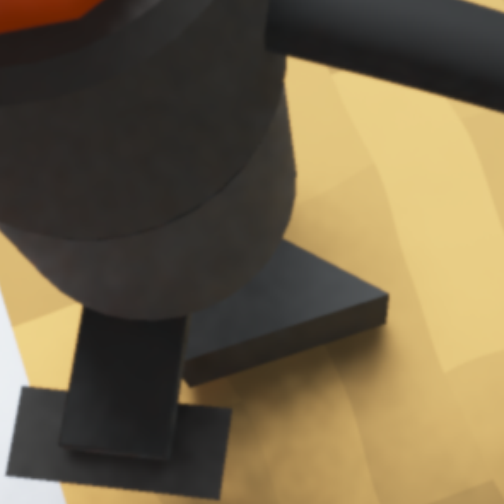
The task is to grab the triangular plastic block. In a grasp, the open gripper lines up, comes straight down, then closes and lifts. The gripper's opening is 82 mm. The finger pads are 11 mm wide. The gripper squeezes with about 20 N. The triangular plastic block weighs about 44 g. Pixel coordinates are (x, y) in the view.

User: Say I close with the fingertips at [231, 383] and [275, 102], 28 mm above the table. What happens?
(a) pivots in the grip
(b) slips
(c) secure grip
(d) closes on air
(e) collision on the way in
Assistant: c
